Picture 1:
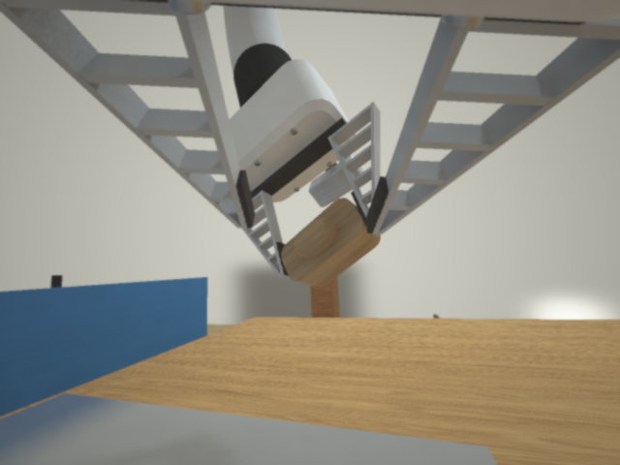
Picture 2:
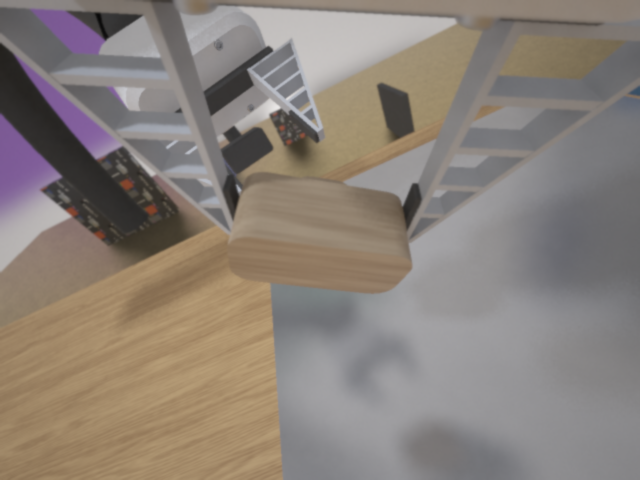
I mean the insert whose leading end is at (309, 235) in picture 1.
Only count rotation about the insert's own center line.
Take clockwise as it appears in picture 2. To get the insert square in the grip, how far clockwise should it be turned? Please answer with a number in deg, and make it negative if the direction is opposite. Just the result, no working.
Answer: -9

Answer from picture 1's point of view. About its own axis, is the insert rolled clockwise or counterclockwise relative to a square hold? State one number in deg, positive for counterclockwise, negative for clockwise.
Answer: 9

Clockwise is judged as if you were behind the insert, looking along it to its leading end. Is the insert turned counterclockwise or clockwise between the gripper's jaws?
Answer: Clockwise
